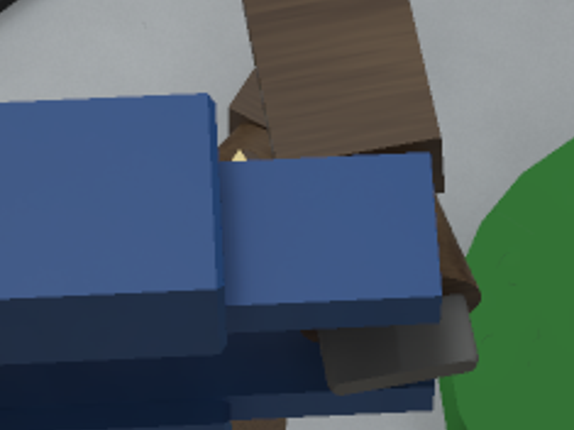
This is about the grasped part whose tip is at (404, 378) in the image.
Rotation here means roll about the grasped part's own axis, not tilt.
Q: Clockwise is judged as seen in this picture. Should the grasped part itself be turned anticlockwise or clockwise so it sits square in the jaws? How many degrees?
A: clockwise, 4 deg

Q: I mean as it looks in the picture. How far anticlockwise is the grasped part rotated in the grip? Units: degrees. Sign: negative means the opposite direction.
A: 4
